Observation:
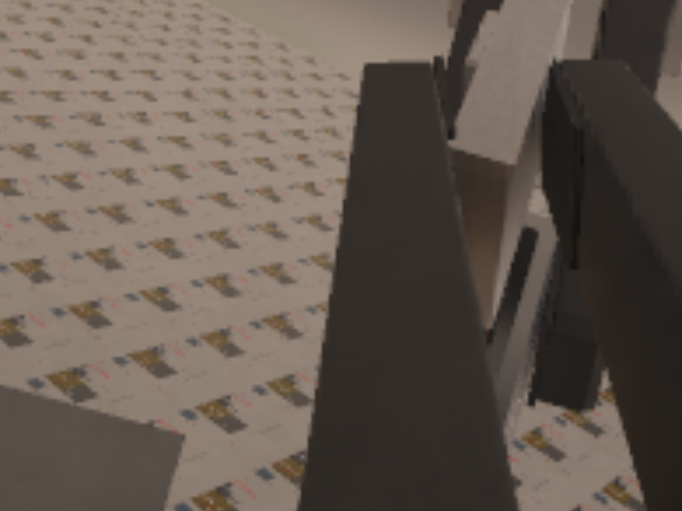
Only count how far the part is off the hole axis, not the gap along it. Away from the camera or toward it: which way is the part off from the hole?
away
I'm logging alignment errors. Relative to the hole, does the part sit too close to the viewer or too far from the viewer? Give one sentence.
It sits too far from the viewer.
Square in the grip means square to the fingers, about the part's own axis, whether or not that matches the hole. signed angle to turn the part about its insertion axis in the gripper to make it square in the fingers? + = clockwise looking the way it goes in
-21°
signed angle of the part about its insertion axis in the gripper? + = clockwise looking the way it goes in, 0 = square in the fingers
+21°
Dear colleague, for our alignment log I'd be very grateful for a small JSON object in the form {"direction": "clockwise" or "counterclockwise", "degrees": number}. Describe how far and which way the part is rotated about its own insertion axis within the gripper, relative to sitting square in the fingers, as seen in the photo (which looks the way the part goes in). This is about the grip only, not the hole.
{"direction": "clockwise", "degrees": 21}
